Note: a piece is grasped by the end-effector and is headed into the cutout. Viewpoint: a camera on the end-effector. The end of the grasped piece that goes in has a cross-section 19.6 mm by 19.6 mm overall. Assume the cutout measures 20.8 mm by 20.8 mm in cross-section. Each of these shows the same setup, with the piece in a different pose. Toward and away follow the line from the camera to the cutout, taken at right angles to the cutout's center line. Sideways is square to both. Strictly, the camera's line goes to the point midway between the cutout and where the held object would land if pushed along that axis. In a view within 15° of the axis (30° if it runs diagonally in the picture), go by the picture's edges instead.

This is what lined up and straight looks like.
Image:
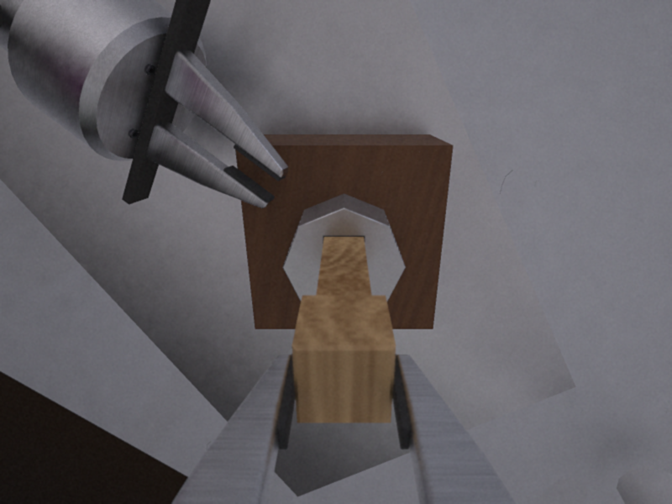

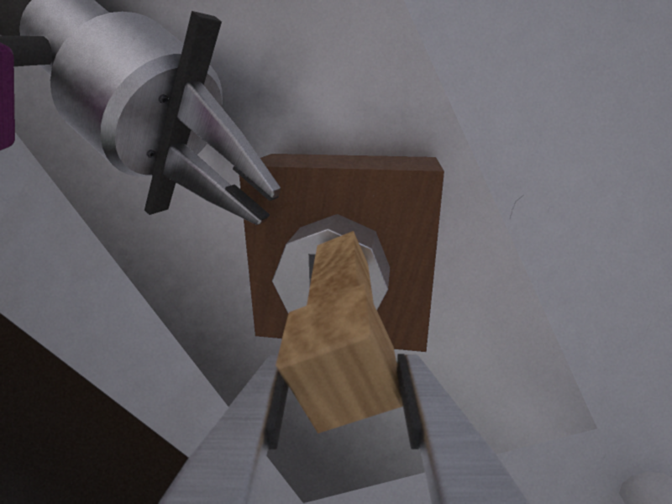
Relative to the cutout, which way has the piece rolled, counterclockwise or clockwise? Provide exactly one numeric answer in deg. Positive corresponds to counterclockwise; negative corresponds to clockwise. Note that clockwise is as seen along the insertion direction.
23.1
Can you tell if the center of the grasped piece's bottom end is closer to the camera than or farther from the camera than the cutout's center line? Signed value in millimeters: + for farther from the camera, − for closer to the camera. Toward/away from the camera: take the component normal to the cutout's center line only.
-14.3
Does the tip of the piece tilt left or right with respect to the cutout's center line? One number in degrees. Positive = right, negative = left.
-8.6
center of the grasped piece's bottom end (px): (342, 254)
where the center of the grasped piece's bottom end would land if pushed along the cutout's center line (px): (343, 252)
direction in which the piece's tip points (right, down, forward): [0.00, -0.39, 0.92]

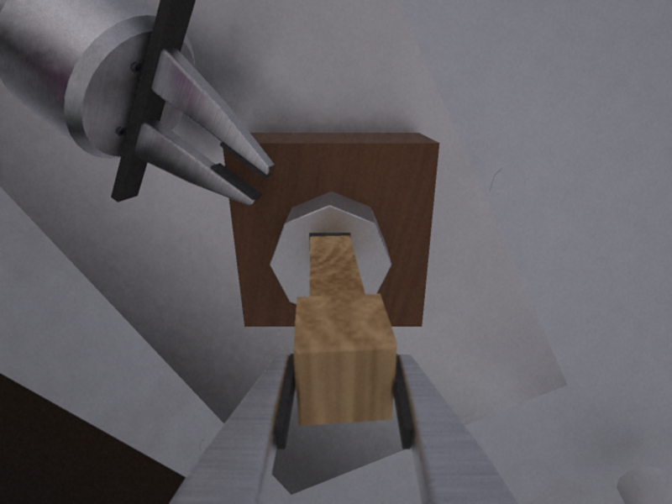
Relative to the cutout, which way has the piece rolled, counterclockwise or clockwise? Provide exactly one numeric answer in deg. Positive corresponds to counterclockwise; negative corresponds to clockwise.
0.0
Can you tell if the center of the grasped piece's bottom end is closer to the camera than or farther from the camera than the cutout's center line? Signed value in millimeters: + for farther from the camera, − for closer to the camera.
0.5
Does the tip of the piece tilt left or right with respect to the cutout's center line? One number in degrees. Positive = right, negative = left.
-4.7
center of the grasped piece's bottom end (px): (330, 254)
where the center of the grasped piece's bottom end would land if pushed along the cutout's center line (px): (330, 252)
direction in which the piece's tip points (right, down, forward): [-0.08, -0.39, 0.92]
